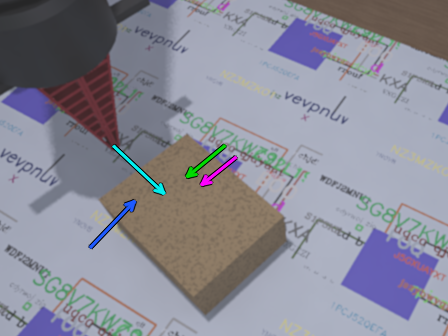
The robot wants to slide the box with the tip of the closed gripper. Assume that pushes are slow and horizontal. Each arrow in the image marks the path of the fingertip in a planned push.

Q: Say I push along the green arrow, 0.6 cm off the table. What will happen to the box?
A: It slides, and turns counterclockwise by about 15° (seen from above).
